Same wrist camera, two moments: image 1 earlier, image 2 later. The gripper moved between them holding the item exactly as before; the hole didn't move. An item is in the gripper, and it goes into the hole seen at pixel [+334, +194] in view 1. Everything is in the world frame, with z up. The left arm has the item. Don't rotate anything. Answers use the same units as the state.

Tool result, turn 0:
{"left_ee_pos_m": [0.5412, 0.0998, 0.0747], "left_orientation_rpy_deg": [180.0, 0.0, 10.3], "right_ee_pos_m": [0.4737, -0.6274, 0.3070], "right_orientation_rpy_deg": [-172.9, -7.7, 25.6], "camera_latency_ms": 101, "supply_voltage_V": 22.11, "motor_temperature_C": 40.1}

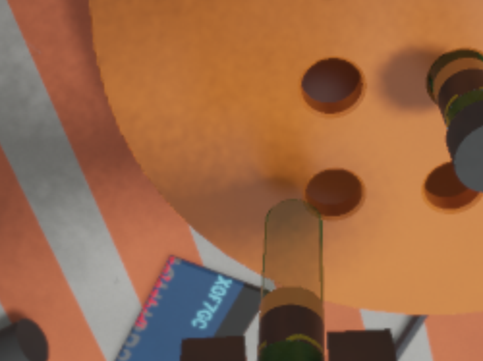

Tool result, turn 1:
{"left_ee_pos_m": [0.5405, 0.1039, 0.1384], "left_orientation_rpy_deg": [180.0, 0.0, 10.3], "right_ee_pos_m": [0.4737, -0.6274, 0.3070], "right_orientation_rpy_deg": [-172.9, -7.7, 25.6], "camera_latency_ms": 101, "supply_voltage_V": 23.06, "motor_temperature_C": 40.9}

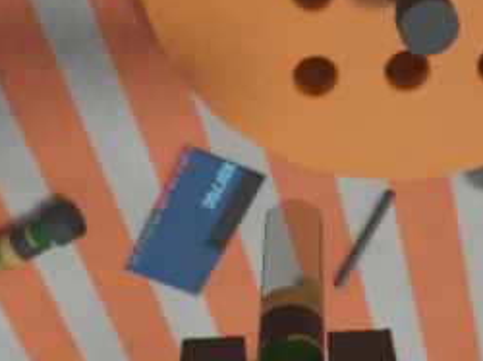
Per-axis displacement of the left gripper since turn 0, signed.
[-0.0007, 0.0041, 0.0637]
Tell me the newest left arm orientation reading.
[180.0, 0.0, 10.3]
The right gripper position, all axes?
[0.4737, -0.6274, 0.3070]
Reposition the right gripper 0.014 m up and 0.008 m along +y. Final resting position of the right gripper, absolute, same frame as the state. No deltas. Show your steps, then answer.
Now at [0.4737, -0.6274, 0.3070]
Move by [0.0000, 0.0080, 0.0140]
x: 0.4737 + 0.0000 = 0.4737
y: -0.6274 + 0.0080 = -0.6194
z: 0.3070 + 0.0140 = 0.3210
Answer: [0.4737, -0.6194, 0.3210]
